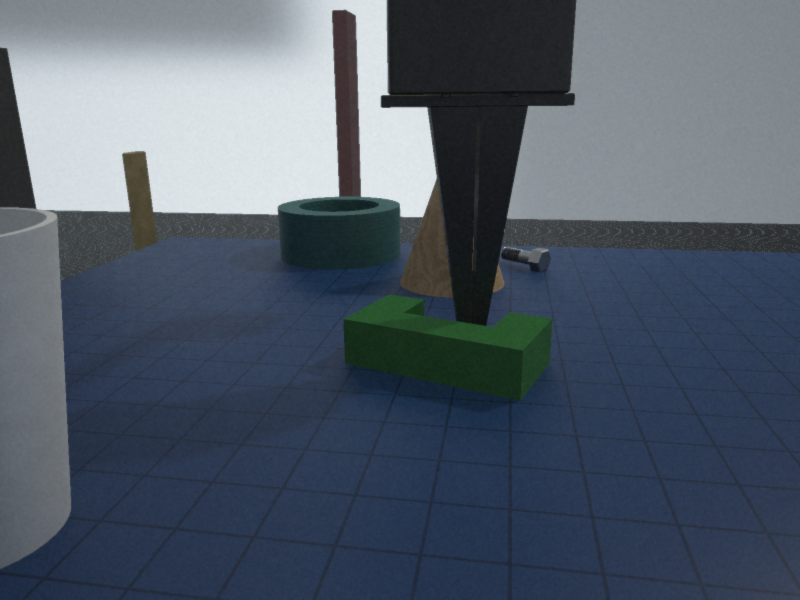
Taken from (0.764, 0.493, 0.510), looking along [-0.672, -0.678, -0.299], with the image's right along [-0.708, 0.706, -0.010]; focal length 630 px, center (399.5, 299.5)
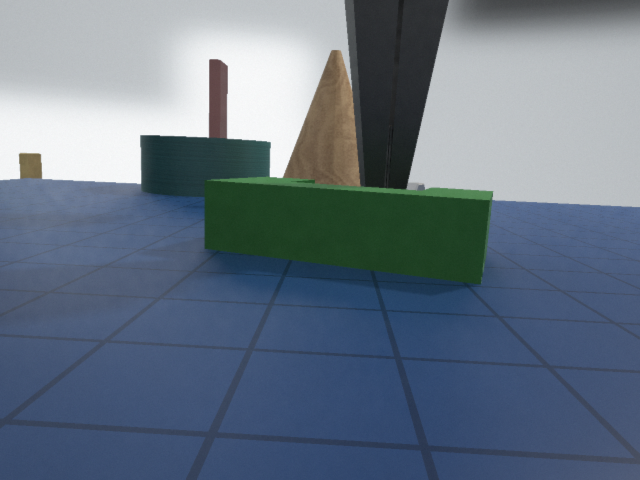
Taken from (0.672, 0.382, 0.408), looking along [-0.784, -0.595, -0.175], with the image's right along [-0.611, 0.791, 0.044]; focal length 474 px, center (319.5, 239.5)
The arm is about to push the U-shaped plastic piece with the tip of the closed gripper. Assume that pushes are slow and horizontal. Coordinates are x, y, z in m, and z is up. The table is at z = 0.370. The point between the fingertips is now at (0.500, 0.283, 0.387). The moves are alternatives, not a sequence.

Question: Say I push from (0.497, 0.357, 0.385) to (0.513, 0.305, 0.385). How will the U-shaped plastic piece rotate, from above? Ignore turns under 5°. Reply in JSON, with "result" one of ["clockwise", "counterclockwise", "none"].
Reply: {"result": "none"}

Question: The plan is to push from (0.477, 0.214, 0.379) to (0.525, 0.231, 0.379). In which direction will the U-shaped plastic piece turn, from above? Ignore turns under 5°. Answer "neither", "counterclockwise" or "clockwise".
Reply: counterclockwise

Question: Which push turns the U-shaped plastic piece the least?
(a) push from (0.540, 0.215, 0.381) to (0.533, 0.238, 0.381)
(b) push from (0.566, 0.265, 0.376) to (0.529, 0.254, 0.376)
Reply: (a)

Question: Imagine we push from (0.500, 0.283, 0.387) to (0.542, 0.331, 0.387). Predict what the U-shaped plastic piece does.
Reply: It slides, and turns clockwise by about 45° (seen from above).

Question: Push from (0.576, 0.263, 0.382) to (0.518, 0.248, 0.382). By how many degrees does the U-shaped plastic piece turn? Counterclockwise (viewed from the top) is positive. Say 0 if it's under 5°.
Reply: -33

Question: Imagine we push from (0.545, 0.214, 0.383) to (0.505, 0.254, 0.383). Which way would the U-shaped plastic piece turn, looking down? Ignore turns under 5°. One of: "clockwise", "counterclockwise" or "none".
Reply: clockwise

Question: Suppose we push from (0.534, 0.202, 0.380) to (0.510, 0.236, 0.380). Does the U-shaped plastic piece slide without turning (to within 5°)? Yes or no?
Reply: No
